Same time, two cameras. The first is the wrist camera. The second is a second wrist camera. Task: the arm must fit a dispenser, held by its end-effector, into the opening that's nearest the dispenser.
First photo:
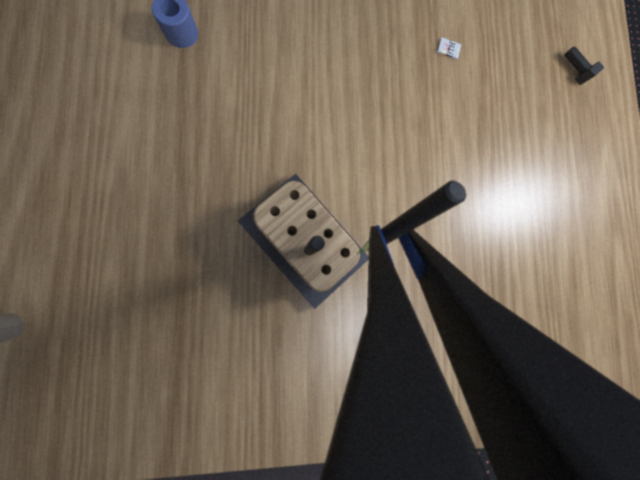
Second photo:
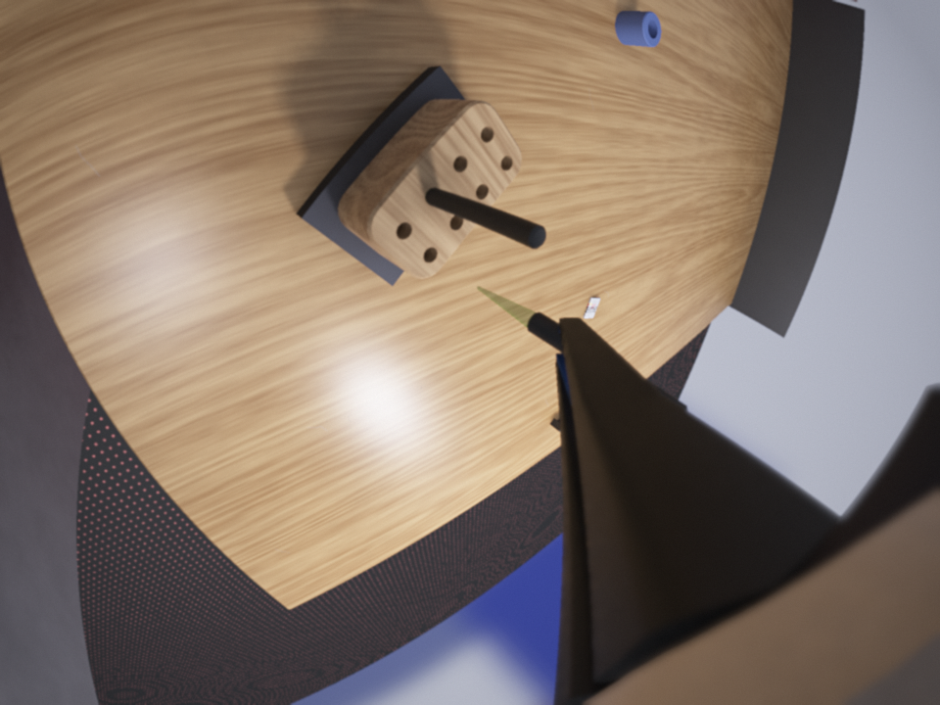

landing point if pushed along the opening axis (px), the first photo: (345, 255)
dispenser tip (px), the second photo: (477, 287)
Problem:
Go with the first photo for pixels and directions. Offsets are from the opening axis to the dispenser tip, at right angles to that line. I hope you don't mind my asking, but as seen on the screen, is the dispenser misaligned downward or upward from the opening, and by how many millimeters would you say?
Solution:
Downward, 2 mm
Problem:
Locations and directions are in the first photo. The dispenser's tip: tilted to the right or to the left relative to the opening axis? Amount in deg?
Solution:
8° left
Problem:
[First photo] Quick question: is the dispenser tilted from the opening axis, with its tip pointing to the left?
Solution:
yes
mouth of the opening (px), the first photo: (345, 252)
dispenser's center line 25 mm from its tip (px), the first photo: (373, 243)
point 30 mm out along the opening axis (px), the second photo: (469, 277)
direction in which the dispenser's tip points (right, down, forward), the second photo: [-0.74, -0.52, 0.43]
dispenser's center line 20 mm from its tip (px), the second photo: (517, 311)
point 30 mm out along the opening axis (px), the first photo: (354, 250)
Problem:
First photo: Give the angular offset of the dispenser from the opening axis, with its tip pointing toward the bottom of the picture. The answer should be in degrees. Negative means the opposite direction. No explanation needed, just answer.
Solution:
+11
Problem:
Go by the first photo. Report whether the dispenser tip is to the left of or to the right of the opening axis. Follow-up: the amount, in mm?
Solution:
0 mm
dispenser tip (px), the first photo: (357, 253)
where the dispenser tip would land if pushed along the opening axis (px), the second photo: (425, 256)
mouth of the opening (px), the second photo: (430, 255)
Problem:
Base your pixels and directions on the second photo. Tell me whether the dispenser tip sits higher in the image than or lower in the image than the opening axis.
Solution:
lower
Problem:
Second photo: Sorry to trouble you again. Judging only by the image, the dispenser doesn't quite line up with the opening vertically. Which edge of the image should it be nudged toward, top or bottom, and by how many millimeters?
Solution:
Top, 2 mm
